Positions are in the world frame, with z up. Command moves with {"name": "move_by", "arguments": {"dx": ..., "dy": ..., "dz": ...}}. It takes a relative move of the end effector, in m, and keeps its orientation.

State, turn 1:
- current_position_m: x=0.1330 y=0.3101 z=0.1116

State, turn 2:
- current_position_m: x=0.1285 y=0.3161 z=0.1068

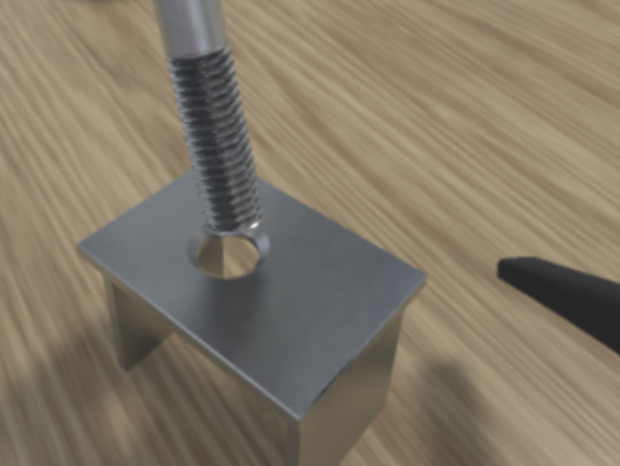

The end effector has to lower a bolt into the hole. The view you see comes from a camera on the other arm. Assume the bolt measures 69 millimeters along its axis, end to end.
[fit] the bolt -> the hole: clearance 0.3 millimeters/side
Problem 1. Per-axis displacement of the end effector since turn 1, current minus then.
x=-0.0045 y=0.0060 z=-0.0048
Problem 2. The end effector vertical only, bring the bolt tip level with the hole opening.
{"name": "move_by", "arguments": {"dx": 0.0000, "dy": 0.0000, "dz": -0.0079}}
